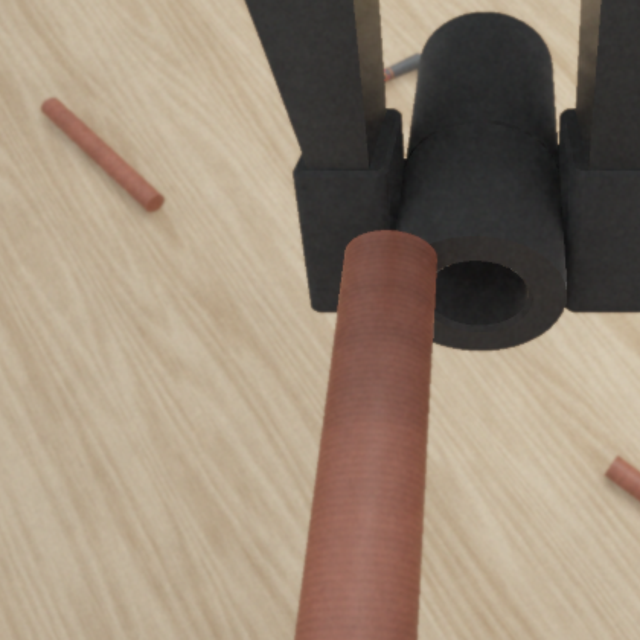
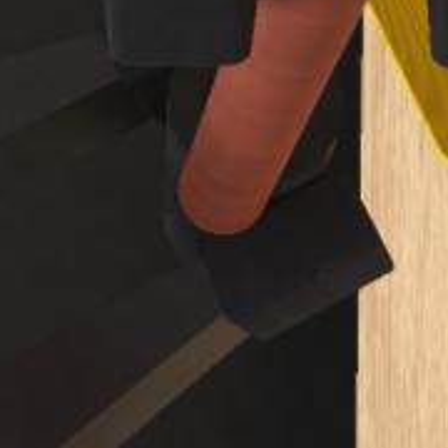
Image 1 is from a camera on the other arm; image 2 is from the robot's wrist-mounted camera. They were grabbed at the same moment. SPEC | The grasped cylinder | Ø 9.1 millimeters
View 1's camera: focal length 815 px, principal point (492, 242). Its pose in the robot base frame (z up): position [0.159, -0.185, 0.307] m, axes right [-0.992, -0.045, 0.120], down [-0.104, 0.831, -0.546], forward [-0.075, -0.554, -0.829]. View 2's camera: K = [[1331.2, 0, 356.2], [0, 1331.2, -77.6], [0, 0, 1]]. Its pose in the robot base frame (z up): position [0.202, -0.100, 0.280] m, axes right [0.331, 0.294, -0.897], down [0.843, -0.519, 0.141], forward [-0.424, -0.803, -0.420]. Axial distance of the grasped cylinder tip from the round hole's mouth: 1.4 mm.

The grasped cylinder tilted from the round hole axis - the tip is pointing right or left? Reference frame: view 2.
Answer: left
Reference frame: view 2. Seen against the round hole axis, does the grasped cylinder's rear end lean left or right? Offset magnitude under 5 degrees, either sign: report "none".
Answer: right
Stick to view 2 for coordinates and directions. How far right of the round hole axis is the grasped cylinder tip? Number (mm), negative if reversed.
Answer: -2
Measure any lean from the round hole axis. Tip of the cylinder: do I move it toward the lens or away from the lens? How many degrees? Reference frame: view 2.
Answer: Away from the lens, 5°
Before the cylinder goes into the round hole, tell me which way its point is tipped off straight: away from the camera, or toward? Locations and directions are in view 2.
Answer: Toward
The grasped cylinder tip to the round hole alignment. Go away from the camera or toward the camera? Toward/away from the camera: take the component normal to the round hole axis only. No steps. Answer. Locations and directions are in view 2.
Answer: away
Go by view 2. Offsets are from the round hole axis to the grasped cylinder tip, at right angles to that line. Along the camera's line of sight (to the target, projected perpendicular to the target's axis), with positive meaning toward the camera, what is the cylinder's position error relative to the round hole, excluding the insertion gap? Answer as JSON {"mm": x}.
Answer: {"mm": 11}
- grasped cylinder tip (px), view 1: (391, 257)
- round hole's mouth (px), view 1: (477, 298)
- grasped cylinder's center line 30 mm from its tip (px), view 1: (362, 576)
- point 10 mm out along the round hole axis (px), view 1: (474, 376)
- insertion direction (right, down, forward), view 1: [0.02, -0.72, 0.69]
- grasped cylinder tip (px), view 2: (222, 192)
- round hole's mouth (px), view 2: (256, 99)
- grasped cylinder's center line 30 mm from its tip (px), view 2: (279, 56)
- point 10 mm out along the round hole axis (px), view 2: (262, 61)
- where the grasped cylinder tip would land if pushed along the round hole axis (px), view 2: (221, 196)
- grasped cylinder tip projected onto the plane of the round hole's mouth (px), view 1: (392, 247)
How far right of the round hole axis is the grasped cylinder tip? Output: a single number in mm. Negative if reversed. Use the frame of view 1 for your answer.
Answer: -9
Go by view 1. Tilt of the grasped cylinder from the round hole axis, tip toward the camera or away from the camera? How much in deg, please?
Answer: toward, 8 degrees
